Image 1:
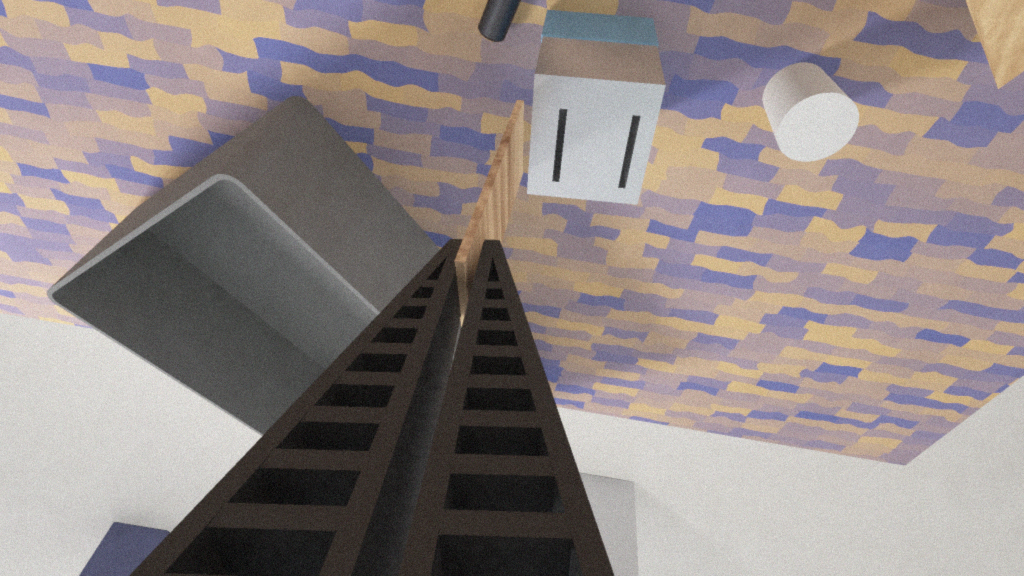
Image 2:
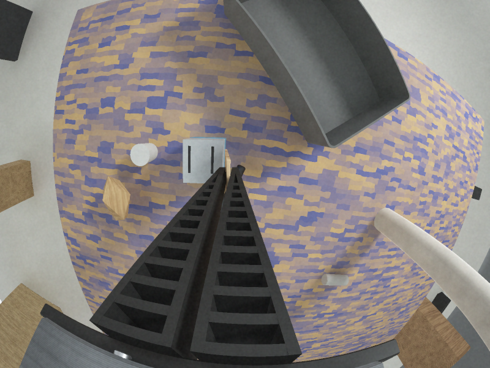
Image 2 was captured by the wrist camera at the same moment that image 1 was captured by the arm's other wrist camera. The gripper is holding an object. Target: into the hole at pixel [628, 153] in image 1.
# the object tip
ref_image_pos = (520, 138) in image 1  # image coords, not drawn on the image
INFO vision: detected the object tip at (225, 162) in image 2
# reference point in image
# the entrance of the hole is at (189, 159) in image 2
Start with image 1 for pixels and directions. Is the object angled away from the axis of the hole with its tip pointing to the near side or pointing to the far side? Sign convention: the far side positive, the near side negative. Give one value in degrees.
-1
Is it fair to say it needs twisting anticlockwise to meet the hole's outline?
No
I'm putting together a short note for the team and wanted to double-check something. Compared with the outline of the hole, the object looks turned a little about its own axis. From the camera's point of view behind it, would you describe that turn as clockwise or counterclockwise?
Counterclockwise
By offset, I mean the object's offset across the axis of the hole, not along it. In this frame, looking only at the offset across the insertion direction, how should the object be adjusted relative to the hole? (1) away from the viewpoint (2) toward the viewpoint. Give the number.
1
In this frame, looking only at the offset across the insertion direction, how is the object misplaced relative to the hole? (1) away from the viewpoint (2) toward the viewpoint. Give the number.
2
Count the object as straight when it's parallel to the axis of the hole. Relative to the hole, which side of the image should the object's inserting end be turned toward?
Left
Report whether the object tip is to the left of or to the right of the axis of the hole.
left
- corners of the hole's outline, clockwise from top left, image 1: (632, 115), (640, 115), (625, 188), (617, 187)
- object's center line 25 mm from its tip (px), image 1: (506, 177)
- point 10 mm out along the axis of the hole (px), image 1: (630, 168)
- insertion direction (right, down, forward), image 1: [0.11, -0.68, 0.72]
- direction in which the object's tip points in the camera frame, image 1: [0.17, -0.69, 0.71]
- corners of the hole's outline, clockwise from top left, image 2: (188, 145), (190, 145), (190, 172), (188, 172)
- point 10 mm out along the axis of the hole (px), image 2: (187, 160)
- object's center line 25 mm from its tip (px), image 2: (226, 167)
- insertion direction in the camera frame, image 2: [-0.05, -0.26, 0.96]
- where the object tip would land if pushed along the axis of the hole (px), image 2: (225, 162)
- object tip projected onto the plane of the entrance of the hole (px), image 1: (520, 137)
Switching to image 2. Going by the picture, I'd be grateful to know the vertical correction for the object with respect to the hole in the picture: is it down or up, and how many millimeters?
Up, 4.4 mm
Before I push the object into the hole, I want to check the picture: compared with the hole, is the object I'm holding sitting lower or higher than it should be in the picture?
lower
